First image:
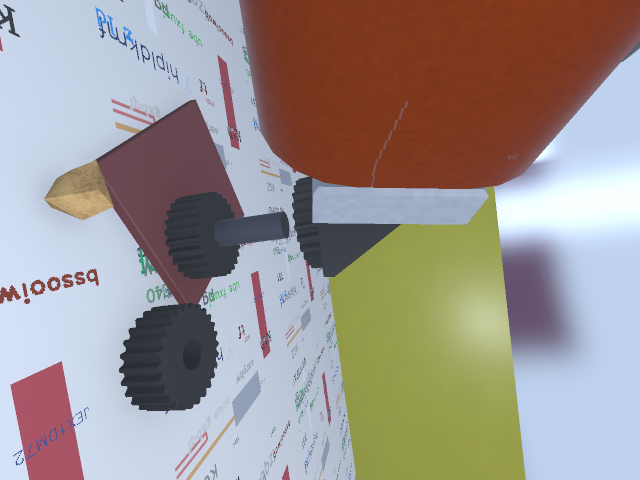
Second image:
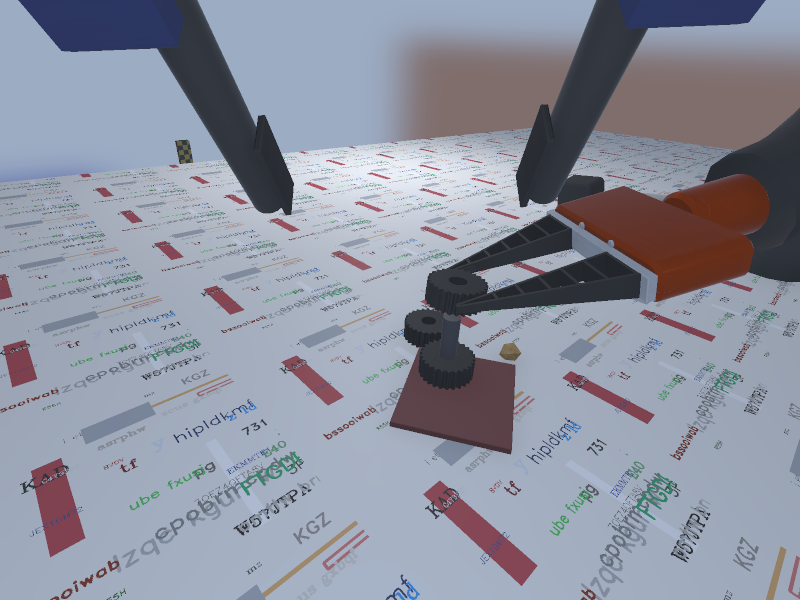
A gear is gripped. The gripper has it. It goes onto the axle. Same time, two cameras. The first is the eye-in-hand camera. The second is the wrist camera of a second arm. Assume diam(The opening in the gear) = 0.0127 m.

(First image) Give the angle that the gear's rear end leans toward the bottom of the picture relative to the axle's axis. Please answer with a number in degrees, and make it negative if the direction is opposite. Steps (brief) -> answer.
Leading end at (308, 223)
10 mm back along its center line: (329, 220)
If it were straight, that would be at (330, 220)
The difference has a component of 0.6 px toward the top of the picture
At about 2.25 px/mm, that's 0.6 / 2.25 = 0.3 mm
Its rear end leans asin(0.3 / 10) = 2° that way, so its leading end points toward the bottom of the picture
Final answer: -2
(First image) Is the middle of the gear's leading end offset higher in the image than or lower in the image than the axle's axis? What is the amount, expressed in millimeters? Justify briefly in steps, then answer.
Leading end at (308, 223), axle at (285, 224)
Gap along the axis ≈ 11.3 mm
Pushed straight on, it lands at (284, 226)
Its miss has a component of 2.1 px toward the bottom of the picture
Scale that way ≈ 2.18 px/mm
Offset = 2.1 / 2.18 = 1.0 mm
Final answer: 1.0 mm lower
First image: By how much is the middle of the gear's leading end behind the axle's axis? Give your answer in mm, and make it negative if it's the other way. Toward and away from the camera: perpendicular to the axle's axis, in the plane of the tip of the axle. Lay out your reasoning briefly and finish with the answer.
The first image: leading end at (308, 223), axle at (285, 224)
The second image: leading end at (454, 301), axle at (452, 316)
Let g be the gap along the axis, d the offset away from the first image's camera, and s the offset downward in the first image
s ≈ 0.9 mm
In the first image it looks 10.3 mm out along the axis: 0.95 g + 0.3 d = 10.3
In the second image it looks 10.6 mm out along the axis: 0.86 g - 0.41 d + 0.31 s = 10.6
Solving: g = 11.3 mm, d = -1.5 mm
Final answer: -1.5
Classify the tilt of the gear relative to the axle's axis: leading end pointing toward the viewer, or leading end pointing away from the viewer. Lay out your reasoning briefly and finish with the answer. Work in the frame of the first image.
If it were straight, the gear would be seen about 76° from end-on
It's seen about 74° from end-on
Its rear end leans 76 - 74 = 2° toward the viewer, so its leading end points away from the viewer
Final answer: away
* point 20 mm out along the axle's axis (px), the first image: (327, 218)
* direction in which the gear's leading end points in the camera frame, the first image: [-0.96, 0.15, 0.25]
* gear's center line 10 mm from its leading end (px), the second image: (456, 288)
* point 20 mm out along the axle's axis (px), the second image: (455, 291)
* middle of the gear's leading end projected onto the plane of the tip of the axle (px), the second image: (452, 315)
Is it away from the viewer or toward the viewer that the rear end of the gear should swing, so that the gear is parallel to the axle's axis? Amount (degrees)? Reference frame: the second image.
1° toward
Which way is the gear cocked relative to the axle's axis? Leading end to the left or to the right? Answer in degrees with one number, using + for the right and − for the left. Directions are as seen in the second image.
-3
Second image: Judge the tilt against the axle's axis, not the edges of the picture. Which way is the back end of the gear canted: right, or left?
It's canted right.
